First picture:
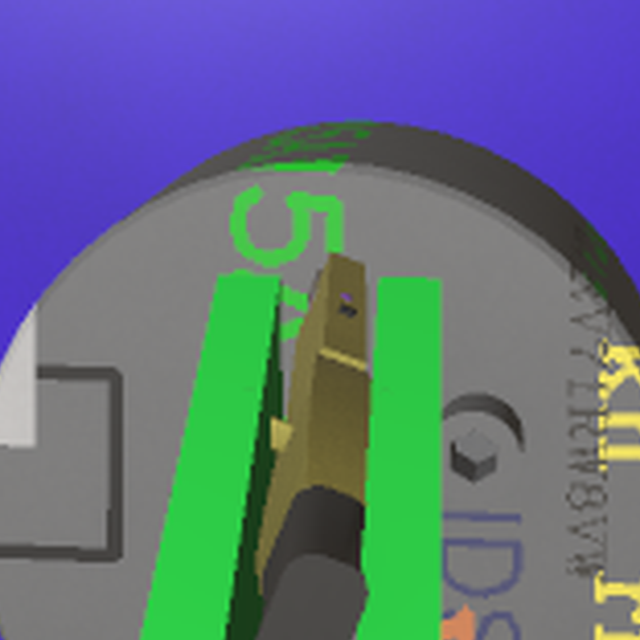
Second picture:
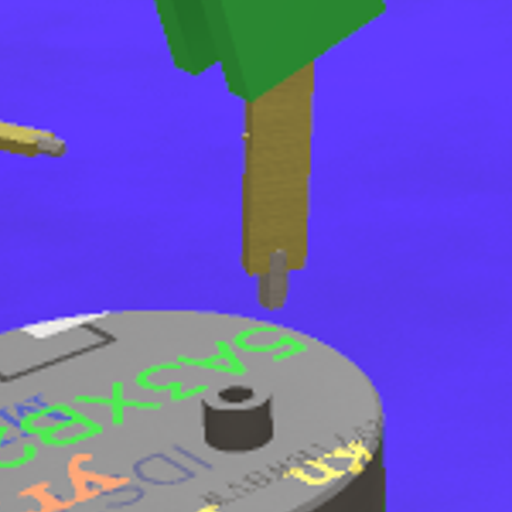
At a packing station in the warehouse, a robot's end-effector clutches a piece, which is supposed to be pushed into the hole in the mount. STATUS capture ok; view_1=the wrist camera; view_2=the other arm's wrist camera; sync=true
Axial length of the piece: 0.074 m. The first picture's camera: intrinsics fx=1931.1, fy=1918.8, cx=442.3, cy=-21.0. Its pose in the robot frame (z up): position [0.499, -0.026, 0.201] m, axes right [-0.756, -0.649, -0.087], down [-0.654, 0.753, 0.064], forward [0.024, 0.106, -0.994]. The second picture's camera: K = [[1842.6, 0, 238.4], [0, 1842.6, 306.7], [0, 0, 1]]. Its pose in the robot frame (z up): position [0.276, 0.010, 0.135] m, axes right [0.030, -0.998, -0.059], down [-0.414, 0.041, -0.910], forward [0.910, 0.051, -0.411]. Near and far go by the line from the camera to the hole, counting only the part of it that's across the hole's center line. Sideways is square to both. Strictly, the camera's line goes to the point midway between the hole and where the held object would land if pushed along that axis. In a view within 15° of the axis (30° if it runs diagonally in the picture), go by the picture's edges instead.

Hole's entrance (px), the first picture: (473, 457)
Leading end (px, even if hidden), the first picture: (332, 284)
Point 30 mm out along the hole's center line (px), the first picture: (444, 585)
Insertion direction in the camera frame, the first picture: [0.09, -0.06, 0.99]
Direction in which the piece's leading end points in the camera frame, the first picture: [-0.04, -0.07, 1.00]
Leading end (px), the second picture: (272, 304)
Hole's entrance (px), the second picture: (236, 394)
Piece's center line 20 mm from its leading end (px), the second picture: (276, 164)
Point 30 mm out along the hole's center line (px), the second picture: (220, 159)
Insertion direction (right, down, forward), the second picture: [0.06, 0.91, 0.41]
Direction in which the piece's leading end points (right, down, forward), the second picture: [-0.02, 0.86, 0.50]
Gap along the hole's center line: 2.8 mm
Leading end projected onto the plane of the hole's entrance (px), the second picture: (273, 324)
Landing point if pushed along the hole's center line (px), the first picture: (337, 277)

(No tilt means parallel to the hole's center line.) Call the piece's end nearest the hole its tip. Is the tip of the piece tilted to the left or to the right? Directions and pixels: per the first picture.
The tip is tilted to the left.

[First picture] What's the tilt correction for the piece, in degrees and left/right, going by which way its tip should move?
7° right

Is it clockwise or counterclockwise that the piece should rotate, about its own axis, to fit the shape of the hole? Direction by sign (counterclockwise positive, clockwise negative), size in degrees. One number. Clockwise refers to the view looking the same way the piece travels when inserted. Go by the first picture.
21

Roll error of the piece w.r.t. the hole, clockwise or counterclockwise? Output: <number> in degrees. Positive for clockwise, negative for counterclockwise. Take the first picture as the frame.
21

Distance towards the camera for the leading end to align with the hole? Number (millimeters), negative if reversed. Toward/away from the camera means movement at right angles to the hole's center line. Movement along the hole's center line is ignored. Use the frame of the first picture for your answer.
-10.4

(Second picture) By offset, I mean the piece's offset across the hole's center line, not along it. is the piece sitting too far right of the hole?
yes

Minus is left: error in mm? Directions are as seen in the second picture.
5.2 mm

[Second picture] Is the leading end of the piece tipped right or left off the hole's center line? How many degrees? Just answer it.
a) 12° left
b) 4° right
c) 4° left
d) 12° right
c

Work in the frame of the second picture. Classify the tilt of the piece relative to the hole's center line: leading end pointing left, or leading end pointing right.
Left
